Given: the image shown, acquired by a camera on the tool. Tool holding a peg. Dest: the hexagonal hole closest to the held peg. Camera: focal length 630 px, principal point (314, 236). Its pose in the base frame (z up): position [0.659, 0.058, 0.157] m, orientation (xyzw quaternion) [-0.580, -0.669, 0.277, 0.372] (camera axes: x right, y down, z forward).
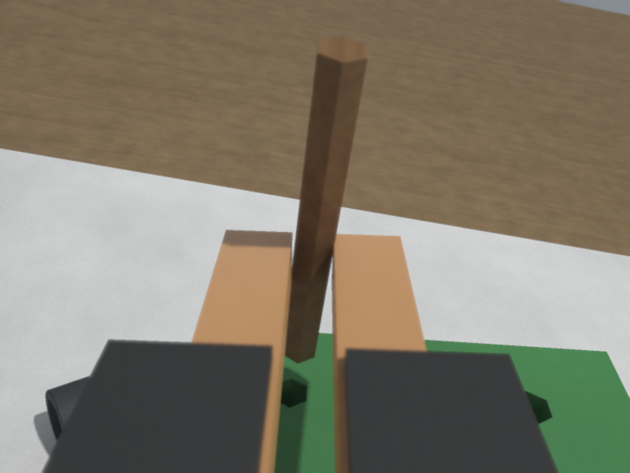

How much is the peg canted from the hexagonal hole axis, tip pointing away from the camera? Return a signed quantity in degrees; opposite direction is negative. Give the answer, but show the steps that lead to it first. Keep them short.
If it were straight, the peg would be seen about 45° from end-on
It's seen about 37° from end-on
Its rear end leans 45 - 37 = 8° toward the camera, so its tip points away from the camera
So: +8
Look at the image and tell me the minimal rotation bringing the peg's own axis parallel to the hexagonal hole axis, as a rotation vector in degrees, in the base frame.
[3, -8, -1]
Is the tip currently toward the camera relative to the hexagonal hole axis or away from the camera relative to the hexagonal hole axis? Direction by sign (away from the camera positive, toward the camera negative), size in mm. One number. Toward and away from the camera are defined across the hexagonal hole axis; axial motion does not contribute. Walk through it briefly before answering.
Tip at (298, 348), hexagonal hole at (290, 392)
Gap along the axis ≈ 12.1 mm
Pushed straight in, it lands at (296, 382)
Its miss has a component of 9.8 px away from the camera
Scale that way ≈ 3.13 px/mm
Offset = 9.8 / 3.13 = 3.1 mm
So: +3.1
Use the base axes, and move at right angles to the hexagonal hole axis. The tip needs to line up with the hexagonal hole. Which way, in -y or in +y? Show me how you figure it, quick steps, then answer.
Move right ≈ -1.3 mm, along [-0.02, 0.99, 0.11]
Move away from the camera ≈ -3.1 mm, along [-1.00, -0.02, 0.00]
y: -1.3 × 0.99 + -3.1 × -0.02 = -1.2 mm
So: -y
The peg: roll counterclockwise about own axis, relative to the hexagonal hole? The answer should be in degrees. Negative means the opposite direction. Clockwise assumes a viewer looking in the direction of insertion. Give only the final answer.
0
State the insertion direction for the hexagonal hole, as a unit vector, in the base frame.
[0.00, 0.11, -0.99]
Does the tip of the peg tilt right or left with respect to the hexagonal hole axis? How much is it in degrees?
2° left
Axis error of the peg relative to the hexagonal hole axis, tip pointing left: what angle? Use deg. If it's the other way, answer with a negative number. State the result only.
+2
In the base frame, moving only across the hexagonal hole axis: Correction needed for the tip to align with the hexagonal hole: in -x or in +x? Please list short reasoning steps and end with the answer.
Move right ≈ -1.3 mm, along [-0.02, 0.99, 0.11]
Move away from the camera ≈ -3.1 mm, along [-1.00, -0.02, 0.00]
x: -1.3 × -0.02 + -3.1 × -1.0 = 3.1 mm
So: +x
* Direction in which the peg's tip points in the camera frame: [-0.11, 0.72, 0.69]
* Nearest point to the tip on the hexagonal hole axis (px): (292, 357)
